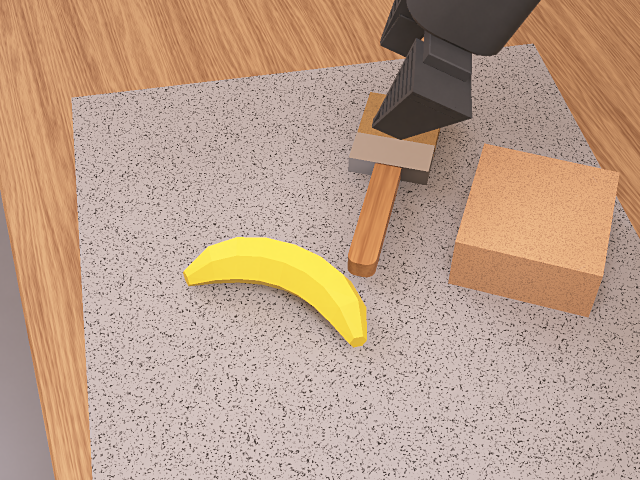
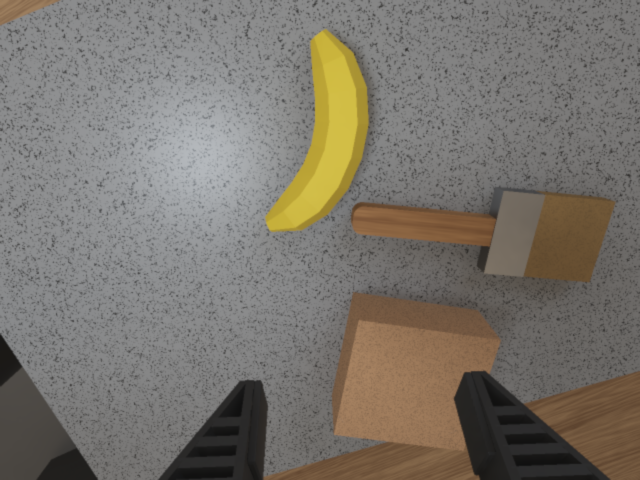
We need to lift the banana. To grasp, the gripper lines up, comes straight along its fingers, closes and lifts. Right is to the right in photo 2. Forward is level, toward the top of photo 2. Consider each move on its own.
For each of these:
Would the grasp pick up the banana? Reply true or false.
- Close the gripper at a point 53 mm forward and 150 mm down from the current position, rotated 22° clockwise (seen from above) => true
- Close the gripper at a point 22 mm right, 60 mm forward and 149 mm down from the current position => false
